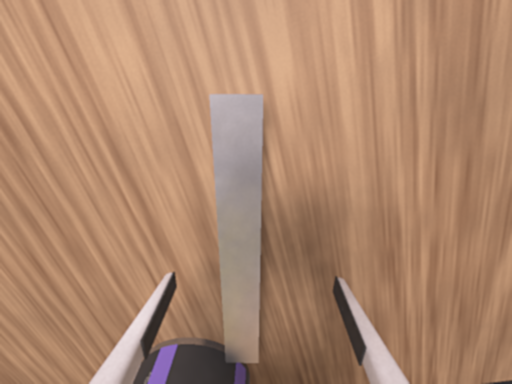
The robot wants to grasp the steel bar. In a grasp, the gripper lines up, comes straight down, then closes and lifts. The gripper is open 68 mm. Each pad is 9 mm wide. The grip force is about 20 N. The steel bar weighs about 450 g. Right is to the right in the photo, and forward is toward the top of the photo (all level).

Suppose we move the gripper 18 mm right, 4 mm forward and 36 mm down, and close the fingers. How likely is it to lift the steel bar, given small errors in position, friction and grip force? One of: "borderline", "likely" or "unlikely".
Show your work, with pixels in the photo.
Open fingertips: (228, 227) and (349, 231)
Their height above the table: 1 mm
Way in: a finger hits the steel bar at (223, 236).
Answer: unlikely
